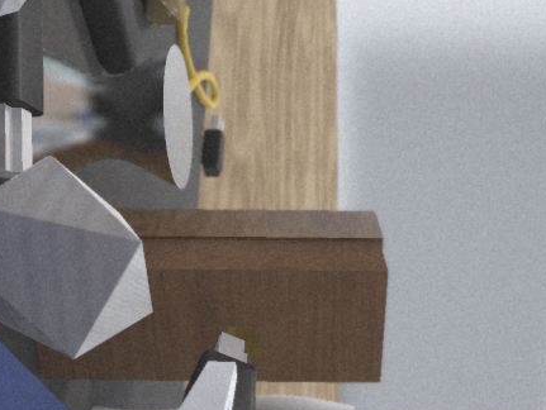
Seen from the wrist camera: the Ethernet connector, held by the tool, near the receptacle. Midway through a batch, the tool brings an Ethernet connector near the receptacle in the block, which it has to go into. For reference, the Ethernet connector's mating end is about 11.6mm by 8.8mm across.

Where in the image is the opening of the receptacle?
(240,344)
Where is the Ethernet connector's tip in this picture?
(224,353)
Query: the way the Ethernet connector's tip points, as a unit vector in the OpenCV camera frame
[-0.05, -0.38, 0.92]
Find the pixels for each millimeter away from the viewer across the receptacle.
3.0
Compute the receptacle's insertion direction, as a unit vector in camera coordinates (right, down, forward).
[0.01, -0.43, 0.90]
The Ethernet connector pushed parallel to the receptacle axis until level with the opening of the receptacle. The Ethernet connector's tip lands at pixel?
(229,335)
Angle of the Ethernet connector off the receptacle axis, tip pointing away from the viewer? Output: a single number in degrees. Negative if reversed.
+4
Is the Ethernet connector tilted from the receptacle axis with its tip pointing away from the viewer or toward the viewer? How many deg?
Away, 4°
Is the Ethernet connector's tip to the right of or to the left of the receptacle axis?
Left
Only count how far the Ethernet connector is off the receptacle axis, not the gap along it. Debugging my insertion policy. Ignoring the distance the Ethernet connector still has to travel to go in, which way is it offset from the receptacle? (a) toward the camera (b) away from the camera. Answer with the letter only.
a
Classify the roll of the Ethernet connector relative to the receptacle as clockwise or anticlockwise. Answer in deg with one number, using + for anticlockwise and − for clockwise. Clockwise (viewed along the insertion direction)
-25
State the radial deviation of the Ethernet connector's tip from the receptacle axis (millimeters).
4 mm
